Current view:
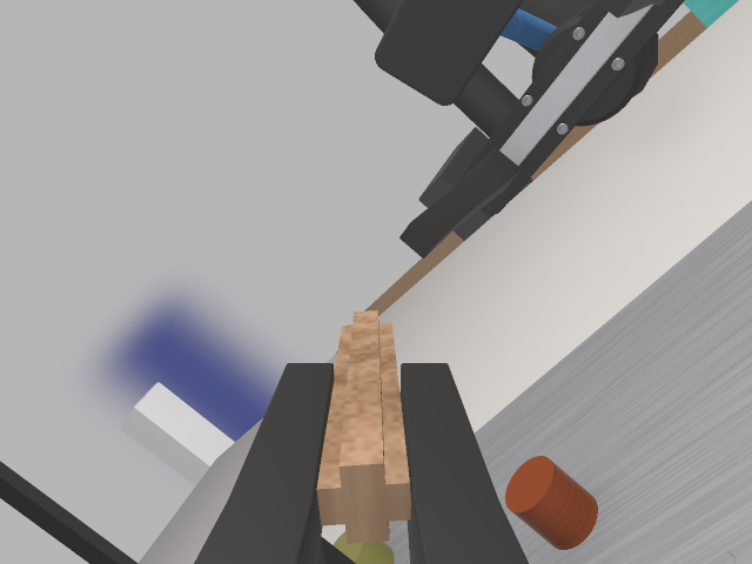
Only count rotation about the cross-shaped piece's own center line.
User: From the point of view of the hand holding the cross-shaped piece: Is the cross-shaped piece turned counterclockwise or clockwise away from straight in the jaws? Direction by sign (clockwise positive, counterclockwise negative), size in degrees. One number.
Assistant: -4
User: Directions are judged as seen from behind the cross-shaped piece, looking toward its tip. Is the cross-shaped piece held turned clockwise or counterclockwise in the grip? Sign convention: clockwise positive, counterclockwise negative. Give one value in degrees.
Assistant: -4
